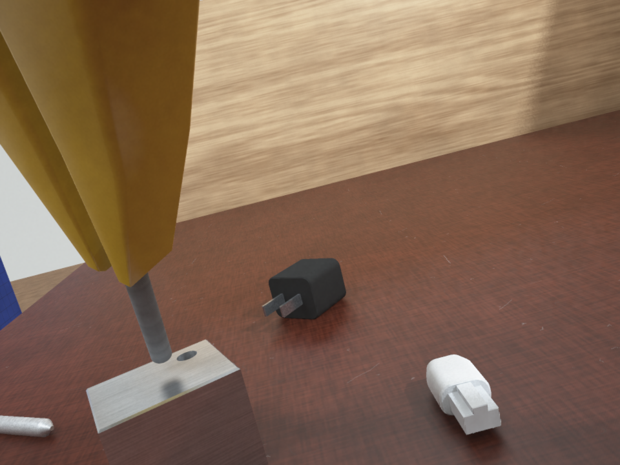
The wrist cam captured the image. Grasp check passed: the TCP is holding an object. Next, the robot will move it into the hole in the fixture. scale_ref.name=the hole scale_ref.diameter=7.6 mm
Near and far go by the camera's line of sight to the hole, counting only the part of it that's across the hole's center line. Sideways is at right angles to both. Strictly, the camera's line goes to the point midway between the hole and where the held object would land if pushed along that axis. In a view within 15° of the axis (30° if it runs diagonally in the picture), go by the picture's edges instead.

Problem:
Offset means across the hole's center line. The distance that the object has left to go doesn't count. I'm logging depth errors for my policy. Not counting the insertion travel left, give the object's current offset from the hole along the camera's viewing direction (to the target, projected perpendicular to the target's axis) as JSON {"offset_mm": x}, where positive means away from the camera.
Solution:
{"offset_mm": -5}
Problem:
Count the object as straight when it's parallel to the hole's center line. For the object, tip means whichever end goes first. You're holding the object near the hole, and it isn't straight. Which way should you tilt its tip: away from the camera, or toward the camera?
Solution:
toward
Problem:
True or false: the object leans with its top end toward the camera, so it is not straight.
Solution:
True
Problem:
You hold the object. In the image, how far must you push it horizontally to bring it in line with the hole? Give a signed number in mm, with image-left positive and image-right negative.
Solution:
-8 mm
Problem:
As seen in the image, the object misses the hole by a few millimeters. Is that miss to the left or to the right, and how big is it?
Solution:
To the left, 8 mm
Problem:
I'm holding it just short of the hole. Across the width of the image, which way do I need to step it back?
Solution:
To the right.
